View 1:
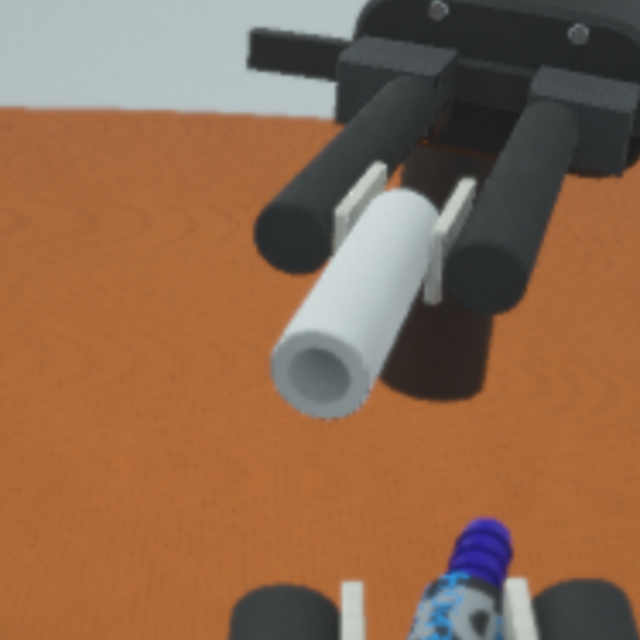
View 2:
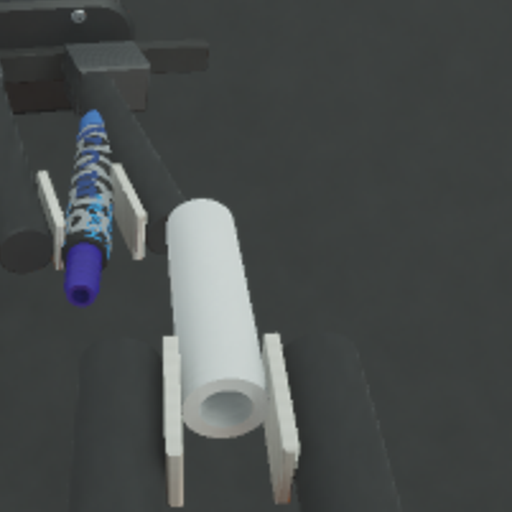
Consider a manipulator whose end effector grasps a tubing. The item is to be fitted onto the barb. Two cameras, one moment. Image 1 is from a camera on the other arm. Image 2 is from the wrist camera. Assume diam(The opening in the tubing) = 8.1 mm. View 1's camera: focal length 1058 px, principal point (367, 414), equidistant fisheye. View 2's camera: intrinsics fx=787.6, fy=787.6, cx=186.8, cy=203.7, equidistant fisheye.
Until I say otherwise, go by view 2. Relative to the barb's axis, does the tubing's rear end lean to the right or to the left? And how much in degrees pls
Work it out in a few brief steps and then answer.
Leading end at (200, 226)
30 mm back along its center line: (214, 331)
If it were straight, that would be at (210, 331)
The difference has a component of 4.8 px to the right
At about 6.12 px/mm, that's 4.8 / 6.12 = 0.8 mm
Its rear end leans asin(0.8 / 30) = 2° that way, so its leading end points to the left
Final answer: right, 2°
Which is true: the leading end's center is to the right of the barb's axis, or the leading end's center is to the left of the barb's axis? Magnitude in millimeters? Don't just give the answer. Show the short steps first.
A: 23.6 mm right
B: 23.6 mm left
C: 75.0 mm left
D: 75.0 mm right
Leading end at (200, 226), barb at (80, 295)
Gap along the axis ≈ 1.1 mm
Pushed straight on, it lands at (199, 223)
Its miss has a component of 117.9 px to the right
Scale that way ≈ 4.99 px/mm
Offset = 117.9 / 4.99 = 23.6 mm
Final answer: A
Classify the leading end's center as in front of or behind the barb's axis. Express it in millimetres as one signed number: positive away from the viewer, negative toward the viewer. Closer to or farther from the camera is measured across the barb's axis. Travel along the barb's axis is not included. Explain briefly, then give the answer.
View 2: leading end at (200, 226), barb at (80, 295)
View 1: leading end at (318, 376), barb at (488, 536)
Let g be the gap along the axis, d the offset away from view 2's camera, and s the offset to the right in view 2
s ≈ 23.6 mm
In view 2 it looks -15.6 mm out along the axis: 0.64 g + 0.76 d - 0.09 s = -15.6
In view 1 it looks 13.0 mm out along the axis: 0.65 g - 0.76 d - 0.08 s = 13.0
Solving: g = 1.1 mm, d = -18.7 mm
Final answer: -18.7
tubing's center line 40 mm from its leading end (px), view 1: (392, 245)
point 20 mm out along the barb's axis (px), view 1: (513, 449)
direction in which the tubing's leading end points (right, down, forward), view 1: [-0.25, 0.54, -0.80]
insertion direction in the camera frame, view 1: [-0.27, 0.53, -0.80]
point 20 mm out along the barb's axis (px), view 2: (74, 363)
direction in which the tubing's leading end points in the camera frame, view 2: [-0.07, -0.54, 0.84]
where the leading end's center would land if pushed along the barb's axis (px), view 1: (316, 381)
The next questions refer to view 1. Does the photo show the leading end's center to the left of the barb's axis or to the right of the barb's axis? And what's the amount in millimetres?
left, 27.7 mm
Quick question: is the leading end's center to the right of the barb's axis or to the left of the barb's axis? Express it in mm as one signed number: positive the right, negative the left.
-27.7
